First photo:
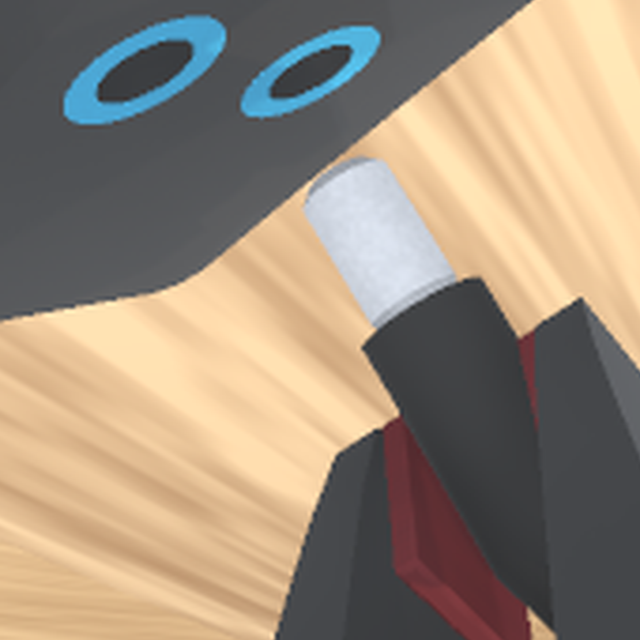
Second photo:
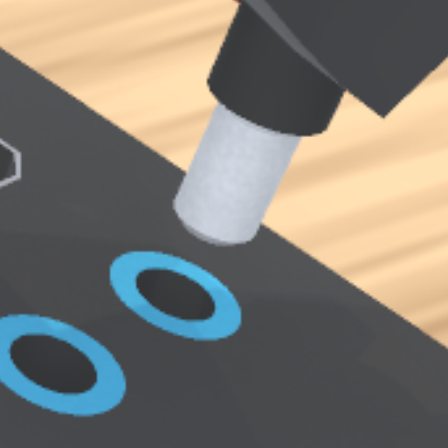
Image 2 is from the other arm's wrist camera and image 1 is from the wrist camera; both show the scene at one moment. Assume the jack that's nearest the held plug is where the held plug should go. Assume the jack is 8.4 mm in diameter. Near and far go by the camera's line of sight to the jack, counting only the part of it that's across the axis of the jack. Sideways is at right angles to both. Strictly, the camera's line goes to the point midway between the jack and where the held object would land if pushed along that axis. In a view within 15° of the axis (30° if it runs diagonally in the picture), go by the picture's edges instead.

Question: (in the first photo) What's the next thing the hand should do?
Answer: Move the held plug 2.5 mm right and 2.0 mm away from the camera. Then guide it straight in.
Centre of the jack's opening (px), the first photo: (310,72)
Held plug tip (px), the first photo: (337,175)
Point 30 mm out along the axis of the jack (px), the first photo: (480,367)
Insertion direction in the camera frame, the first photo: [-0.47, -0.88, 0.11]
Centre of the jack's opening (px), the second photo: (175,294)
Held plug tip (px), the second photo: (210,227)
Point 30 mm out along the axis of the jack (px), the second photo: (304,34)
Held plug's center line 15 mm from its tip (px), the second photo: (272,91)
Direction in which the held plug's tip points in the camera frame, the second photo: [-0.26, 0.78, 0.56]
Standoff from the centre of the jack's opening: 10.1 mm
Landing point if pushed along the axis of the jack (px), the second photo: (169,310)
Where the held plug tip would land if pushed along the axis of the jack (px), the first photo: (281,80)
